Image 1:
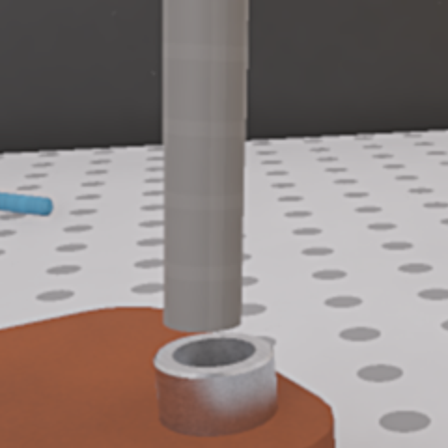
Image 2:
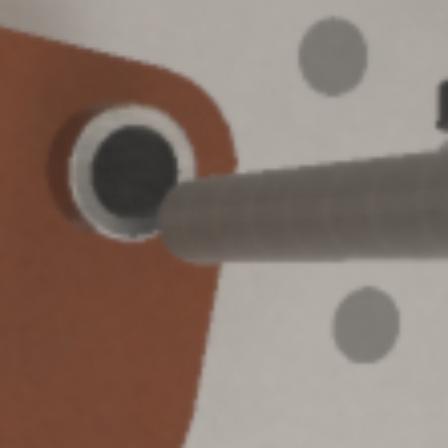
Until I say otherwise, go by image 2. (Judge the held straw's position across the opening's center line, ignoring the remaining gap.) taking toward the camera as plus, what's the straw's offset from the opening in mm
-5.5 mm
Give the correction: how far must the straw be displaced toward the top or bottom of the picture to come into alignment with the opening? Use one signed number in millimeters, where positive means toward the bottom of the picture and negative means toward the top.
-4.0 mm
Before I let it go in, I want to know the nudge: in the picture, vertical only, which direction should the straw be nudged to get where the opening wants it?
Up
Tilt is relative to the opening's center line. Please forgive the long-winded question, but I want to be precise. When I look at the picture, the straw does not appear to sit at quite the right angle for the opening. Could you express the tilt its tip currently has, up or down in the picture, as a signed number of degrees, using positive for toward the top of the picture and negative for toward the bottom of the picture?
-6°
